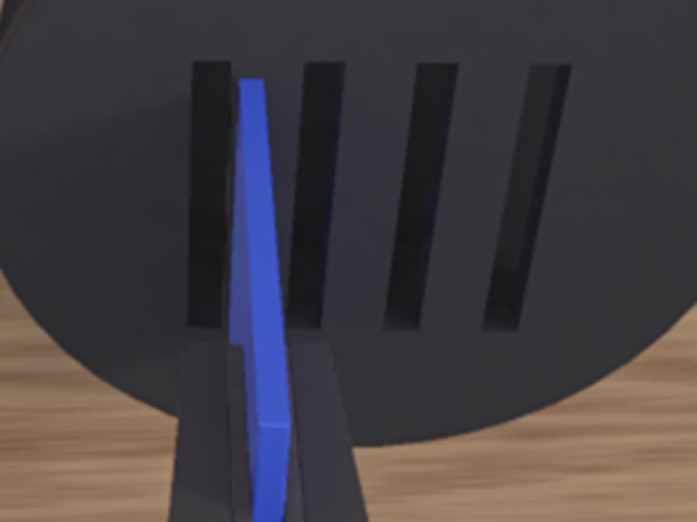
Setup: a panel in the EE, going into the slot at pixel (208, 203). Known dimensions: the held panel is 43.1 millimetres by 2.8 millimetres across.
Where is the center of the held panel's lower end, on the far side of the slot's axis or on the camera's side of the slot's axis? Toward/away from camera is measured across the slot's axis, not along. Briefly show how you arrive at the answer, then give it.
Leading end at (244, 213), slot at (208, 203)
Gap along the axis ≈ 0.2 mm
Pushed straight in, it lands at (244, 212)
Its miss has a component of 10.4 px away from the camera
Scale that way ≈ 5.84 px/mm
Offset = 10.4 / 5.84 = 1.8 mm
Final answer: far side
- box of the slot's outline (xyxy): [186, 60, 233, 328]
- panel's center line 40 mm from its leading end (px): (258, 473)
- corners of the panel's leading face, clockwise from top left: (239, 79), (262, 79), (249, 331), (228, 331)
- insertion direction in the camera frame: [0.02, -0.54, 0.84]
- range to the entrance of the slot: 17.7 cm
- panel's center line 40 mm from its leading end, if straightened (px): (260, 473)
